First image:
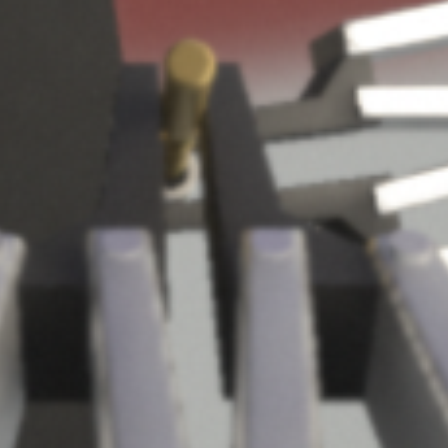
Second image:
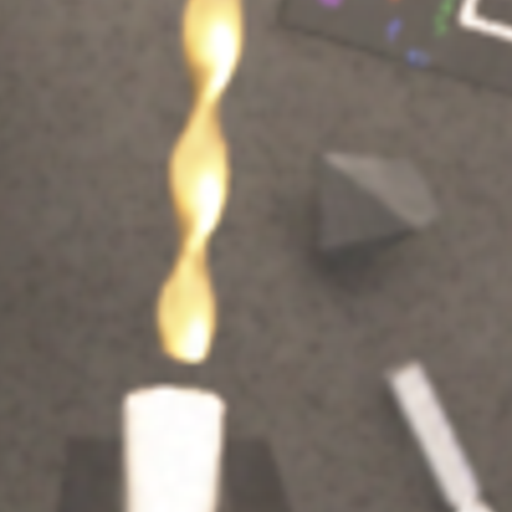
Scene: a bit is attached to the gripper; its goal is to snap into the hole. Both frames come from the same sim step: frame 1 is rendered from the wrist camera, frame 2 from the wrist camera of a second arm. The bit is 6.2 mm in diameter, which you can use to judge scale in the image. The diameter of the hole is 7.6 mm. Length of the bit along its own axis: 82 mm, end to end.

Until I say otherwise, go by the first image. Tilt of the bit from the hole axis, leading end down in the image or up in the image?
down
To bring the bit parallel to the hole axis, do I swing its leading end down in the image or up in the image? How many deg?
up, 2.6°
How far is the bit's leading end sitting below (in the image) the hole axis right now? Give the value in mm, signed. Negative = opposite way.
-0.6
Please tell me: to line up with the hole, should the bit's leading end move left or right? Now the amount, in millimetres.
right, 0.2 mm
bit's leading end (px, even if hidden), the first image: (170, 166)
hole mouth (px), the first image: (170, 171)
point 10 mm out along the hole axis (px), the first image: (172, 166)
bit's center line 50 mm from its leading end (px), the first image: (179, 115)
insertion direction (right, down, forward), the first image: [0.00, 0.19, 0.98]
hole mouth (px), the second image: (174, 398)
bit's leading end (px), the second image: (181, 353)
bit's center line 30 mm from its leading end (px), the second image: (207, 82)
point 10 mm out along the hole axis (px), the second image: (178, 312)
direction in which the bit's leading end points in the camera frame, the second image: [-0.08, 0.97, 0.22]
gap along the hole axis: 5.3 mm
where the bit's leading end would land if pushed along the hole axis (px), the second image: (179, 398)
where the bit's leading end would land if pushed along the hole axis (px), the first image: (169, 169)
